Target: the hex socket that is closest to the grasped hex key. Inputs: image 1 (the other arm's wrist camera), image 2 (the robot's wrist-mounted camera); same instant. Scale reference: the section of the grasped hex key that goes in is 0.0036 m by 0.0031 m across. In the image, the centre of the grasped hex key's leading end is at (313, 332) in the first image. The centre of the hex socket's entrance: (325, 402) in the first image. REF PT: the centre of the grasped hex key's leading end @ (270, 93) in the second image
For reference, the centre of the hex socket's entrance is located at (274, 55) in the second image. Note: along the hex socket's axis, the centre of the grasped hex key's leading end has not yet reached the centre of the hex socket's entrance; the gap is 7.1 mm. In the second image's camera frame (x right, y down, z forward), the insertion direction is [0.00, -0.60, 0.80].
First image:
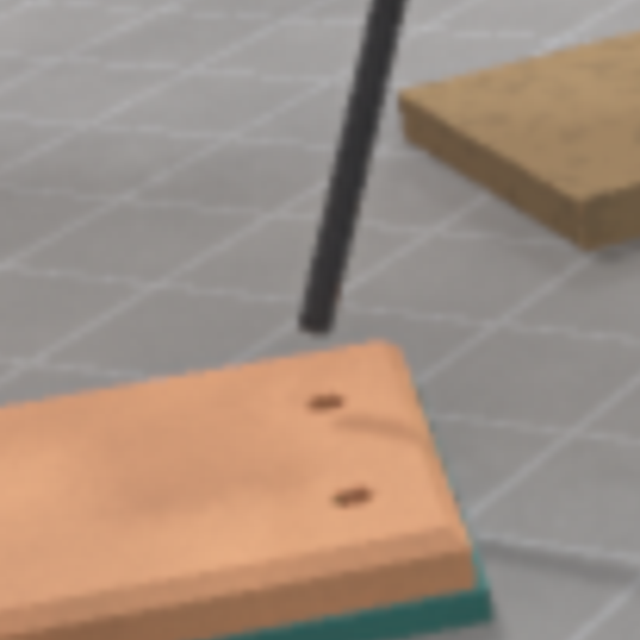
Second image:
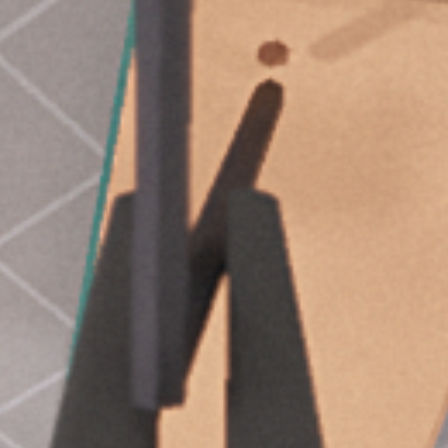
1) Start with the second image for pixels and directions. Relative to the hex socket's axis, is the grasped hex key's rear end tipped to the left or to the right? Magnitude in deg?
5° left
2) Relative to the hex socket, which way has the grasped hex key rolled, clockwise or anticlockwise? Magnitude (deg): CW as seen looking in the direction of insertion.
Hard to tell from this view: somewhere between 2° clockwise and 29° anticlockwise. A closer look or another angle would help.
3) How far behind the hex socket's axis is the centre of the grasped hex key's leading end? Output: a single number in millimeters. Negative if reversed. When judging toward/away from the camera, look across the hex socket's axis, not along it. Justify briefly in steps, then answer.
The second image: tip at (270, 93), hex socket at (274, 55)
The first image: tip at (313, 332), hex socket at (325, 402)
Let g be the gap along the axis, d the offset away from the second image's camera, and s the offset to the right in the second image
s ≈ -0.5 mm
In the second image it looks 4.0 mm out along the axis: 0.58 g + 0.82 d = 4.0
In the first image it looks 6.7 mm out along the axis: 0.92 g - 0.1 d - 0.37 s = 6.7
Solving: g = 7.1 mm, d = -0.1 mm
So: -0.1
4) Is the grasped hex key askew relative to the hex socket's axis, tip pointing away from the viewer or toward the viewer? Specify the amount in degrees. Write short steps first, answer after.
If it were straight, the grasped hex key would be seen about 37° from end-on
It's seen about 14° from end-on
Its rear end leans 37 - 14 = 23° toward the viewer, so its tip points away from the viewer
So: 23° away
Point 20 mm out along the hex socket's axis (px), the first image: (293, 205)
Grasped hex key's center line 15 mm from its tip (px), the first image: (348, 178)
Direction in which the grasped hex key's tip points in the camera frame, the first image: [-0.25, 0.96, 0.12]
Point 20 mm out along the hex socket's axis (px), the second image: (277, 172)
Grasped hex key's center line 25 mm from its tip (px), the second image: (246, 154)
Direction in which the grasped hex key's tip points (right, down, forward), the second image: [0.10, -0.23, 0.97]
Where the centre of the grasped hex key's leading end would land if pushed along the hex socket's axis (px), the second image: (269, 54)
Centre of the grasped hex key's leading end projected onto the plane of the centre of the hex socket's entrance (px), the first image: (324, 400)
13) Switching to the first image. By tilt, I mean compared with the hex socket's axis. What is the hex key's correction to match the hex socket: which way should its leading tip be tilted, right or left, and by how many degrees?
Right, 22 degrees
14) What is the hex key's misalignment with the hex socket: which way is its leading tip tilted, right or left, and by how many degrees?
Left, 22 degrees
